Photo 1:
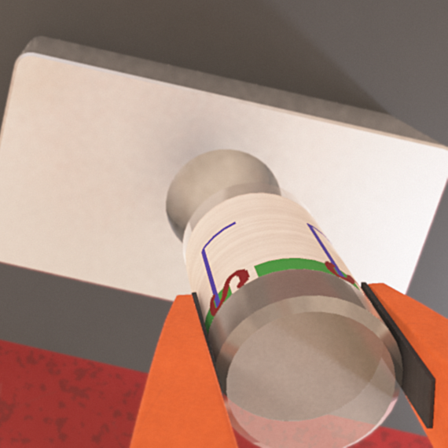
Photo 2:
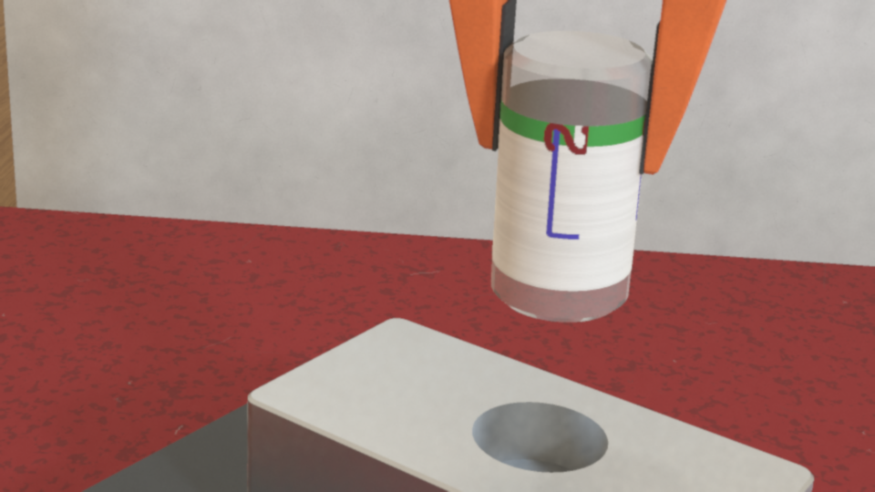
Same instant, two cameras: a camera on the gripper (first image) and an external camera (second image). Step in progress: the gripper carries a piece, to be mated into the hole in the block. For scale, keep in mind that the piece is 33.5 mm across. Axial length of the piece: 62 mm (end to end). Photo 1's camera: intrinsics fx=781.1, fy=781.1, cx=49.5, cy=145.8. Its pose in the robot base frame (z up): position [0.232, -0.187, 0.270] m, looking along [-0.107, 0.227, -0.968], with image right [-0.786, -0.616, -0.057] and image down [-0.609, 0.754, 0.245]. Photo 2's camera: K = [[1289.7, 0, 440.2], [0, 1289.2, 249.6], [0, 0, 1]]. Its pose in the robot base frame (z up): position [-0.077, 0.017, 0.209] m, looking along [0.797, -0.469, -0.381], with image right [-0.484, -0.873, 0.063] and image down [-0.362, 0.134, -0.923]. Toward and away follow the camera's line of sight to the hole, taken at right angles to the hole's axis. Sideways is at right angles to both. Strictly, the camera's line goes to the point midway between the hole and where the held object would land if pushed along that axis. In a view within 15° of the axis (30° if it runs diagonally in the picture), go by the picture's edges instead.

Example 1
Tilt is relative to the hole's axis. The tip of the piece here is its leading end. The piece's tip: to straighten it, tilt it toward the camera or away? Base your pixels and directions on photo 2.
Toward, by 2.9°.
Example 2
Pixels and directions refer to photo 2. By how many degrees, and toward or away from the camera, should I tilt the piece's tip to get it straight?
2.9 degrees, toward the camera.
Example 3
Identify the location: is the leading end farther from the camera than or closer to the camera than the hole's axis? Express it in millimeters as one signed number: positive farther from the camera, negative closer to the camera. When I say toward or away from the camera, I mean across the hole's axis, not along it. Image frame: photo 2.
2.7
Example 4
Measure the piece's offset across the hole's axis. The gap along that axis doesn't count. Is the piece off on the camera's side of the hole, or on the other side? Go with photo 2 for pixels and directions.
the other side
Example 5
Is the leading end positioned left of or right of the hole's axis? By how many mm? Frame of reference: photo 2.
Right, 0.9 mm
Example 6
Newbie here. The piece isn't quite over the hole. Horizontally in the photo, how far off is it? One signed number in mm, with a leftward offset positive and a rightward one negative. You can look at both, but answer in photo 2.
-0.9 mm
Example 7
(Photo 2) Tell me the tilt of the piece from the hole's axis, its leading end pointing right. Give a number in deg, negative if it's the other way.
1.3
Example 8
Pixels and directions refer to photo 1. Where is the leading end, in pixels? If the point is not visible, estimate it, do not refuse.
[248, 242]
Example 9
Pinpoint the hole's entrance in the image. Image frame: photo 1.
[223, 204]
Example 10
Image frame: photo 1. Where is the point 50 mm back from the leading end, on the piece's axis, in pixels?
[294, 349]
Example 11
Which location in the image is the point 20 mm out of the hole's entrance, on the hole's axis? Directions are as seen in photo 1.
[234, 227]
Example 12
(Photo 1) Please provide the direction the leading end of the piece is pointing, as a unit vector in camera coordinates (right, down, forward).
[0.06, -0.30, 0.95]
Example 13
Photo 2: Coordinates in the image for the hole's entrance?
[540, 435]
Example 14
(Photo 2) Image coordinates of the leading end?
[558, 293]
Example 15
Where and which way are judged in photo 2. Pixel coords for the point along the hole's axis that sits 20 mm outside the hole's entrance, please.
[547, 365]
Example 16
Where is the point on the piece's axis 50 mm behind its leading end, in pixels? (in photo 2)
[575, 97]
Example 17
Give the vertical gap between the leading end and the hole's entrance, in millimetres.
38.5 mm
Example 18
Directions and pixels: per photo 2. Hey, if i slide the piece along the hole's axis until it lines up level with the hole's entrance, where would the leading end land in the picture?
[544, 430]
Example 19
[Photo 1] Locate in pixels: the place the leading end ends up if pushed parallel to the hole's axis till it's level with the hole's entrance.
[224, 195]
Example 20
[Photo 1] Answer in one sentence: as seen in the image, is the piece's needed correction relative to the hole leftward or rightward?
Its needed correction is leftward.
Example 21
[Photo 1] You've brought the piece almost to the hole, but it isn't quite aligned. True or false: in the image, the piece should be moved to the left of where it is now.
True
